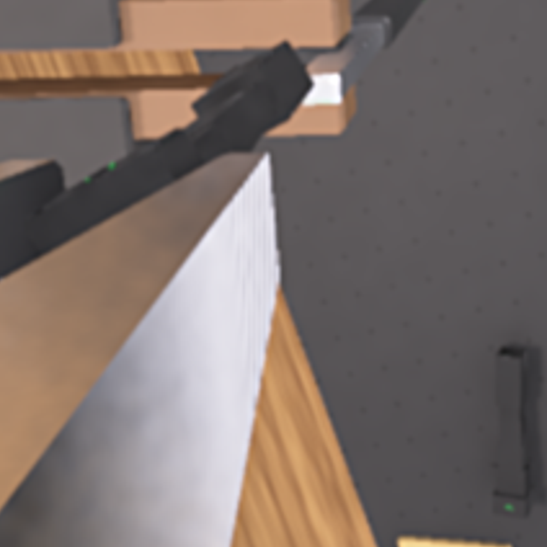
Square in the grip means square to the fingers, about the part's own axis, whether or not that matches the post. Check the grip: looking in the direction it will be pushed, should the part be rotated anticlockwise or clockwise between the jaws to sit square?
It should be rotated clockwise between the jaws.
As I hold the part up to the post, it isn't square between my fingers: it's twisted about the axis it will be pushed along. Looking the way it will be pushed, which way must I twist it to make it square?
Clockwise
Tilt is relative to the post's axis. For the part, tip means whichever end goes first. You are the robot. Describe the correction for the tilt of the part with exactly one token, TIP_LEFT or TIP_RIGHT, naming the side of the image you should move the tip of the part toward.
TIP_RIGHT
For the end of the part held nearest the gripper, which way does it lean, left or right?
right
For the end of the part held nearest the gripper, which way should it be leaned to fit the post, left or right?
left
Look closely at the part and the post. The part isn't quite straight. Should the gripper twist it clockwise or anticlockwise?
clockwise
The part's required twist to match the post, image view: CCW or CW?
CW
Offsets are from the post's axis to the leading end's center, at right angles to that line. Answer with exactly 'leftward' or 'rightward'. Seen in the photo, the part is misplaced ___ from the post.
leftward
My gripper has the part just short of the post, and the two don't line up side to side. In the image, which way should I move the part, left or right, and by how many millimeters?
Right, 7.4 mm
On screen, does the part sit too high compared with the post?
Yes
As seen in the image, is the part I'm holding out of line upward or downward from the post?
upward
